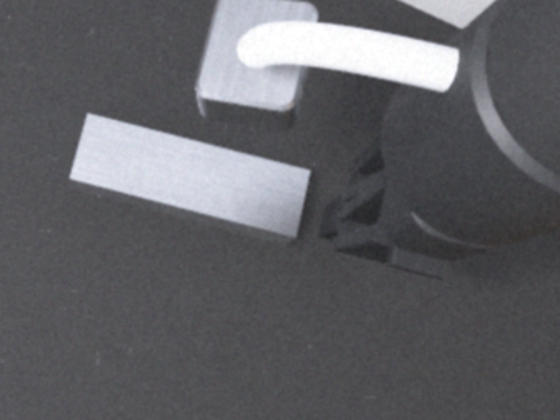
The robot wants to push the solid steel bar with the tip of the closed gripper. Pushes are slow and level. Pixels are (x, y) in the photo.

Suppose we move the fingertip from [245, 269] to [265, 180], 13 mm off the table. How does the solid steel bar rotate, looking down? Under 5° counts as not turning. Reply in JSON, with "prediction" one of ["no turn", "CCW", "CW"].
{"prediction": "CCW"}
